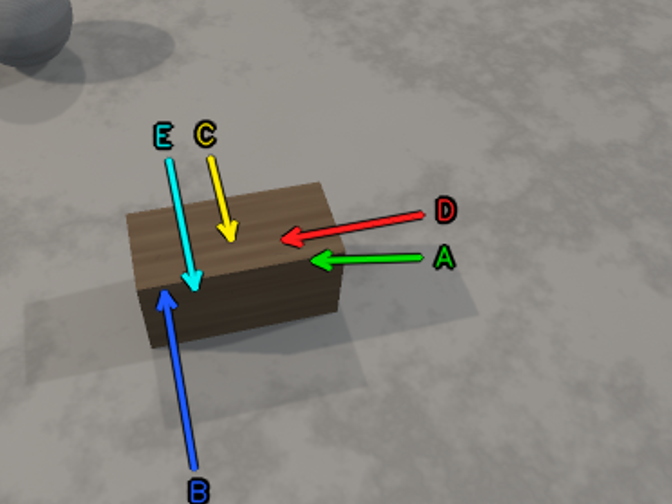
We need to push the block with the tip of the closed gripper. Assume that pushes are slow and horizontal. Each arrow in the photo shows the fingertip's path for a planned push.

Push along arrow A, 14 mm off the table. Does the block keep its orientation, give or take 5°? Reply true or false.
true
